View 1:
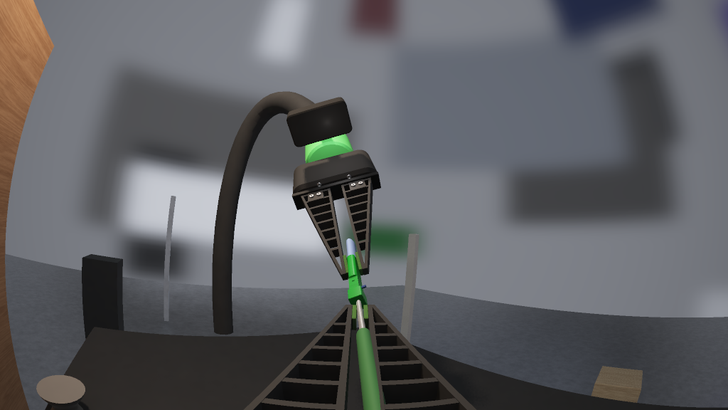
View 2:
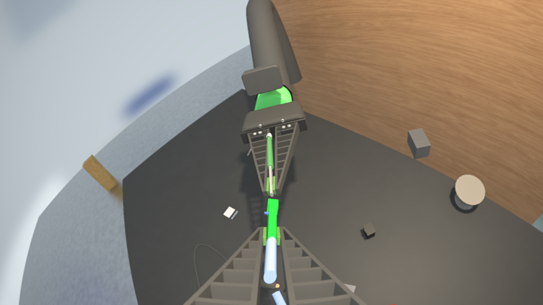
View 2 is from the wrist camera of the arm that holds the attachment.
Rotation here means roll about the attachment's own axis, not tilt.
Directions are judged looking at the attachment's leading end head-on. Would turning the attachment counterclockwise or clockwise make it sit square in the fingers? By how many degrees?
Clockwise, 8 degrees
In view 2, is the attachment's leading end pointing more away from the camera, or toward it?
Away
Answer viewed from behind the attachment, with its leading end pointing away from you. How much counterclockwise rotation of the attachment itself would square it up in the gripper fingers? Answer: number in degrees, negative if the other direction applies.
+8
